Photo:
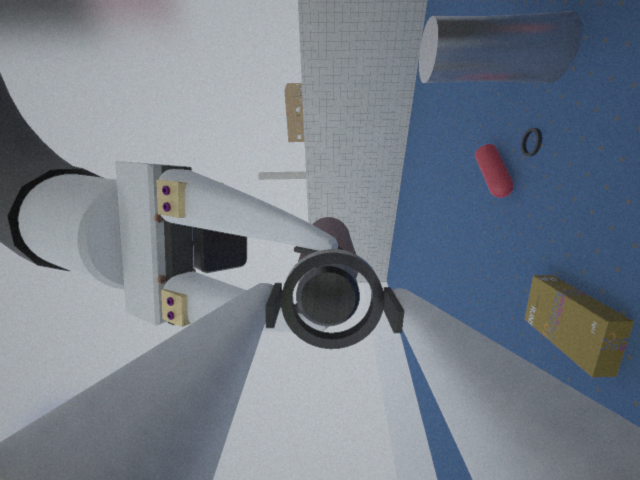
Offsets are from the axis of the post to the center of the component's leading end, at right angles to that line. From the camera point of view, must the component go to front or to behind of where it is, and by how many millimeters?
To behind, 7.3 mm
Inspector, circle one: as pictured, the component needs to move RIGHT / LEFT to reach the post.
Left
